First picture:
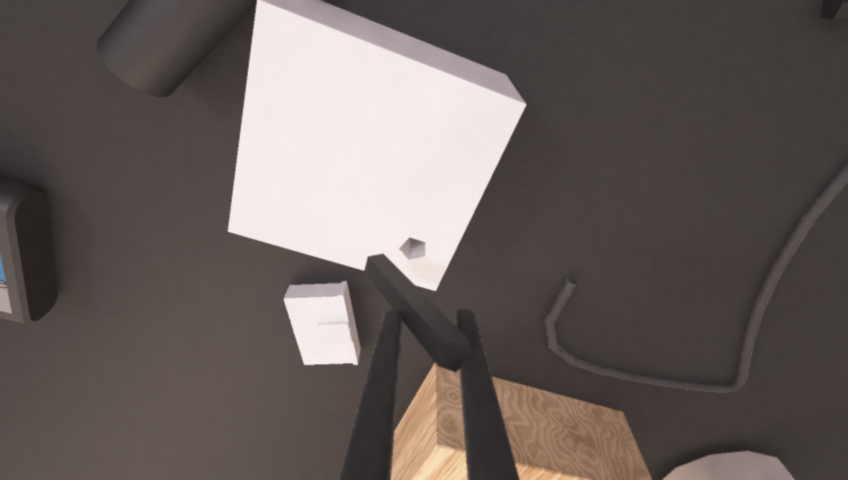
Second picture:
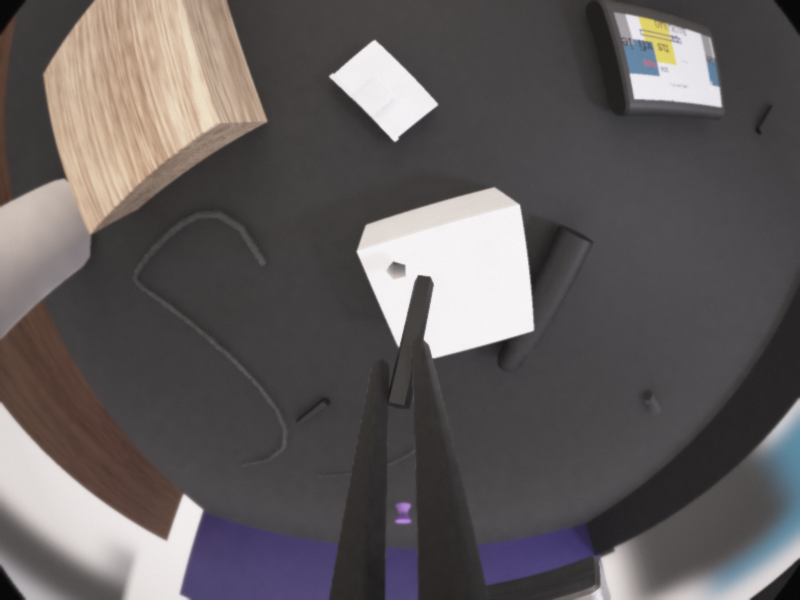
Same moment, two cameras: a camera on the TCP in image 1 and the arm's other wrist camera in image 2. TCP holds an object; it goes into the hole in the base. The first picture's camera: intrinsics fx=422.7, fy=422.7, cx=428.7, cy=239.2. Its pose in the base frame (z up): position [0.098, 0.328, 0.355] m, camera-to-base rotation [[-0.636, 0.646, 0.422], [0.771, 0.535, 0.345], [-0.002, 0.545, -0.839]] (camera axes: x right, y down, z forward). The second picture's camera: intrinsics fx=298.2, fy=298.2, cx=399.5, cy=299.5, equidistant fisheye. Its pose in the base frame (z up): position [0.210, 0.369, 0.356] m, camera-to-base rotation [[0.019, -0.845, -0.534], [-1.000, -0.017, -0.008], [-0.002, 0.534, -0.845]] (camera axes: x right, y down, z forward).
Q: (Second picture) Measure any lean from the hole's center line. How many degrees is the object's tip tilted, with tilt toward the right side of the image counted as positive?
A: 14°
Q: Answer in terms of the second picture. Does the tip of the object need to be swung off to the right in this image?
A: No.
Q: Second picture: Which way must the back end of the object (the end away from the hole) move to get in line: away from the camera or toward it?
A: Toward it
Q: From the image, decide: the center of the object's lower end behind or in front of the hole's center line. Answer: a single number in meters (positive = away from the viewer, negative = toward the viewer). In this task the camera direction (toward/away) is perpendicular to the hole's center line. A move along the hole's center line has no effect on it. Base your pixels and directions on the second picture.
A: -0.0022
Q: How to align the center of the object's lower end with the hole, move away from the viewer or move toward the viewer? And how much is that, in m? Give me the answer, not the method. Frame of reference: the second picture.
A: 0.0022 m away
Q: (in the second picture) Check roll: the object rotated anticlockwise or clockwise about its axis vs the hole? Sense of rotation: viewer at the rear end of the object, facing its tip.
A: Anticlockwise
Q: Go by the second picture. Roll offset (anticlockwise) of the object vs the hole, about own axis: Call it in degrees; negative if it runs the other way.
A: 18
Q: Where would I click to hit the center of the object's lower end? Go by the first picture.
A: (376, 265)
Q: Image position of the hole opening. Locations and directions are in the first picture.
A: (413, 249)
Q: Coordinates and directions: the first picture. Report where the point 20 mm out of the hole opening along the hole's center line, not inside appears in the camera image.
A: (411, 292)
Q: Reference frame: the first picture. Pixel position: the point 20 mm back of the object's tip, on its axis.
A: (404, 296)
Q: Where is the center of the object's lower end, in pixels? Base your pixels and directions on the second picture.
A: (424, 280)
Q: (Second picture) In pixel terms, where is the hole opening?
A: (396, 270)
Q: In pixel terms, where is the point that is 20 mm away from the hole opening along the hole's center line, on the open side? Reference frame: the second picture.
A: (396, 297)
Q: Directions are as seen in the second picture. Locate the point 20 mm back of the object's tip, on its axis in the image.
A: (413, 330)
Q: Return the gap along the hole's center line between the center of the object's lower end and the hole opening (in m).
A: 0.0133
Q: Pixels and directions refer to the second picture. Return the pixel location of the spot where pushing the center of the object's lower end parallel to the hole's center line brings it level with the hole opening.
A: (421, 264)
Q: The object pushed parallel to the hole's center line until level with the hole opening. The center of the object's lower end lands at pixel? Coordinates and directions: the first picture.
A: (381, 238)
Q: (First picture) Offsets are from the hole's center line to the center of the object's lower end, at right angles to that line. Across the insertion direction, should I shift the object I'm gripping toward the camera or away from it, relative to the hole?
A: I should shift it away from the camera.
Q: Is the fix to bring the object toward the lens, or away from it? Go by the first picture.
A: Away from the lens, 2.6 mm.
